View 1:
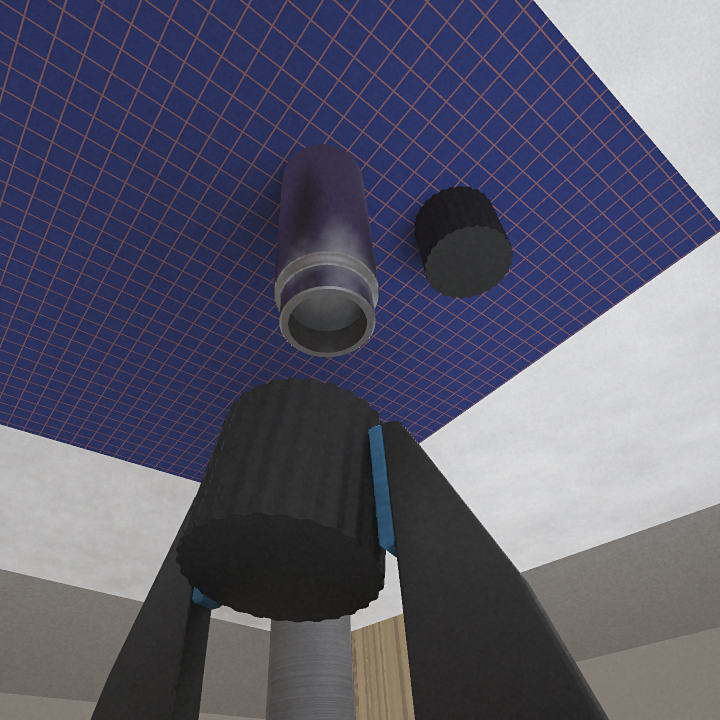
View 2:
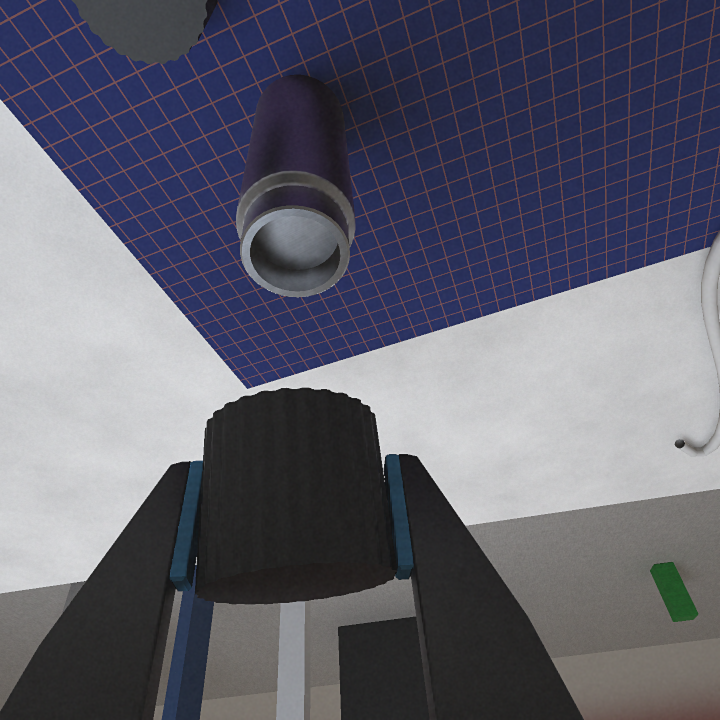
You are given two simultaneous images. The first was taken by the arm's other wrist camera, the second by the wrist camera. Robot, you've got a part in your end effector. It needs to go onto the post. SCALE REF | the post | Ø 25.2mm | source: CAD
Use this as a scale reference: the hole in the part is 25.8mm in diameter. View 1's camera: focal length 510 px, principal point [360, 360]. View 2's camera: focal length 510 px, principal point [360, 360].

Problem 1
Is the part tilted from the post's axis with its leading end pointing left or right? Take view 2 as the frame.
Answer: left
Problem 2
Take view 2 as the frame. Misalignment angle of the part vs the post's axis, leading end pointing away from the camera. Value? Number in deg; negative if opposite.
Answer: -10
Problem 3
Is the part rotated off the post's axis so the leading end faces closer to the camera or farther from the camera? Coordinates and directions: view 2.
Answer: closer
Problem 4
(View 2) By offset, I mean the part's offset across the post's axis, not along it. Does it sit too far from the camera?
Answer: Yes.
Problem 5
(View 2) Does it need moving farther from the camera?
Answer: No.
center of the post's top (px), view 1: [327, 325]
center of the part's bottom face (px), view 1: [306, 439]
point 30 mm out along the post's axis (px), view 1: [331, 416]
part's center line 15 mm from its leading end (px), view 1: [293, 505]
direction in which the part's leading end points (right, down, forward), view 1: [0.07, -0.63, 0.78]
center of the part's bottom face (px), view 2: [292, 430]
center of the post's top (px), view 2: [295, 256]
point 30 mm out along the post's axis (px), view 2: [292, 348]
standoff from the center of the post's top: 41.8 mm
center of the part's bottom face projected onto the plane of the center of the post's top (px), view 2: [296, 290]
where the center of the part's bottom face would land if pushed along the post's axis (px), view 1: [307, 300]
